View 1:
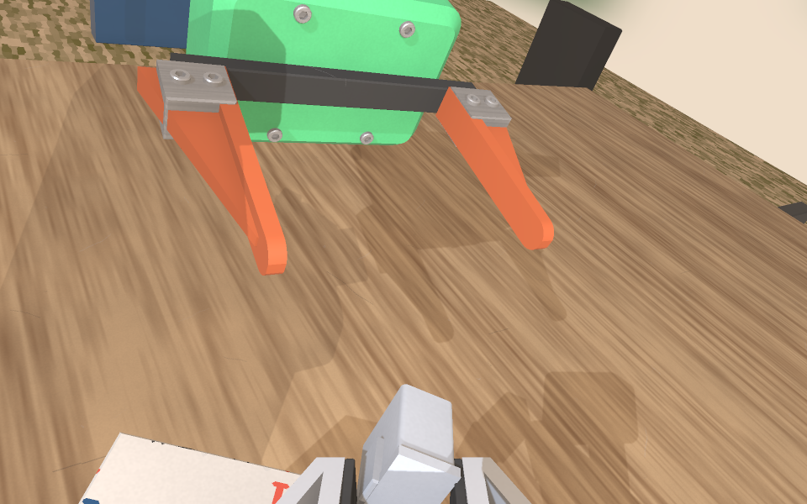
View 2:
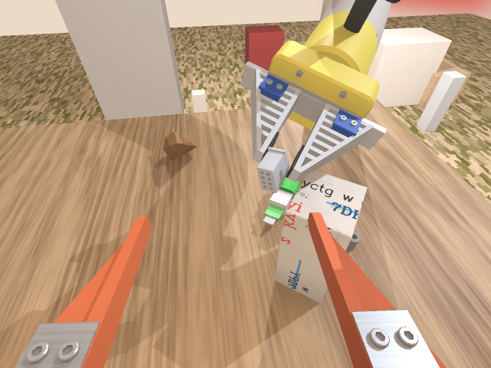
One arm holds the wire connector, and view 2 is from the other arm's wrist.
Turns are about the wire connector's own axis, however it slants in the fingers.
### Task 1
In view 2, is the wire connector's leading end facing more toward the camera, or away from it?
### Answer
toward

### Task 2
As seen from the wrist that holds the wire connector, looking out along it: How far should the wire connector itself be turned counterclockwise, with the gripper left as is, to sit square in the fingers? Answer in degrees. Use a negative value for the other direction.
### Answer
26

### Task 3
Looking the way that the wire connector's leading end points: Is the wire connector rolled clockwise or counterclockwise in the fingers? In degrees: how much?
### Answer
clockwise, 26°
